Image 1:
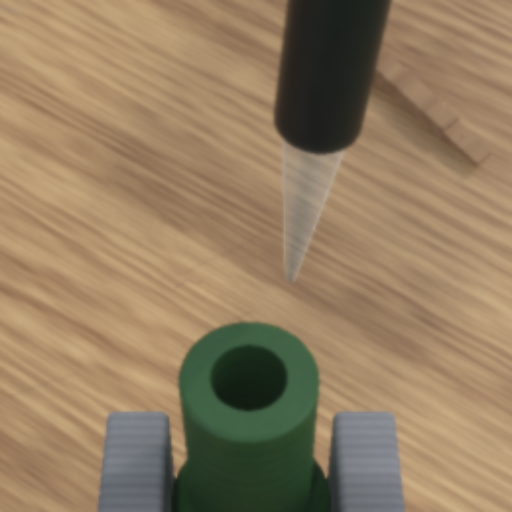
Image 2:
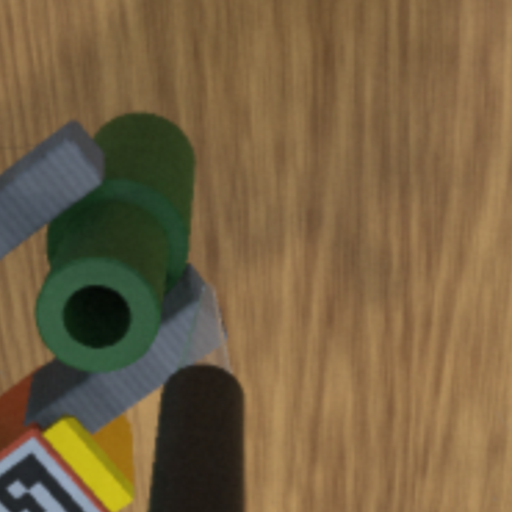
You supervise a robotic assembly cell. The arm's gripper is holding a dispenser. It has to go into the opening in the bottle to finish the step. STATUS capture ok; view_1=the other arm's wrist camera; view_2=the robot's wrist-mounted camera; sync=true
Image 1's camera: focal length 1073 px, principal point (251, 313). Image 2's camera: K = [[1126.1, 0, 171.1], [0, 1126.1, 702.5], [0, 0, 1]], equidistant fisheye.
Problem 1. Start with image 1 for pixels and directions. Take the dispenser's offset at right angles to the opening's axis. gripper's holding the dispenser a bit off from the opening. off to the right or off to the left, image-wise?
to the right
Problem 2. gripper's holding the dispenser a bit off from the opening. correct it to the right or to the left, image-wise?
to the left
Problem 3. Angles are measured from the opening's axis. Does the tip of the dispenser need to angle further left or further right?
Further right
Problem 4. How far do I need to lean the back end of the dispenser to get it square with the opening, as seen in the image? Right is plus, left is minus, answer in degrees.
-4°
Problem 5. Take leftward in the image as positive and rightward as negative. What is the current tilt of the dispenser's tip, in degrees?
4°
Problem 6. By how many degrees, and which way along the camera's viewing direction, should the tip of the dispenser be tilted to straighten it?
4° toward the camera
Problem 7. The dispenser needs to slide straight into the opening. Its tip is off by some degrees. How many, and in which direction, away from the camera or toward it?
4 degrees, away from the camera.
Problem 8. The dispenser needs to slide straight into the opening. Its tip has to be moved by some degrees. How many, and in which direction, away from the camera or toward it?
4 degrees, toward the camera.
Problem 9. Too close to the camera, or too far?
Too far.
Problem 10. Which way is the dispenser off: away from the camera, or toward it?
away
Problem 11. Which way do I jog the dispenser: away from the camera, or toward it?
toward
